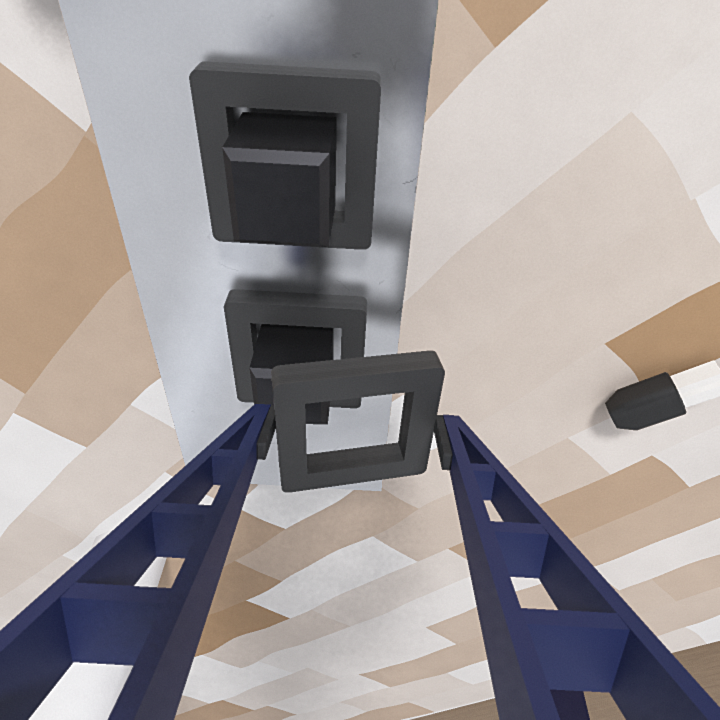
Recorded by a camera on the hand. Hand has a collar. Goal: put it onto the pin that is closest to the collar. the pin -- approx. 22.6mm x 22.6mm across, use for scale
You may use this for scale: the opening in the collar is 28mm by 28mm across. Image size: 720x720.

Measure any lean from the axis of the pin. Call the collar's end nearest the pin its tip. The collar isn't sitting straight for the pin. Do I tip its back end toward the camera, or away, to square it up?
Away
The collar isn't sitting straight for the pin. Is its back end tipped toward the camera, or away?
Toward
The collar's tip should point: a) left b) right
b
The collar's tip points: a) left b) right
a
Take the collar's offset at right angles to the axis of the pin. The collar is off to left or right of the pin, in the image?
Right
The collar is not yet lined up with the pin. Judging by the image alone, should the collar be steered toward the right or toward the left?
Toward the left
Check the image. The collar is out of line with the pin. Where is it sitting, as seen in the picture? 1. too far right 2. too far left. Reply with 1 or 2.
1
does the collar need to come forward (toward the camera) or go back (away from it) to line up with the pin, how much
back, 8.0 mm
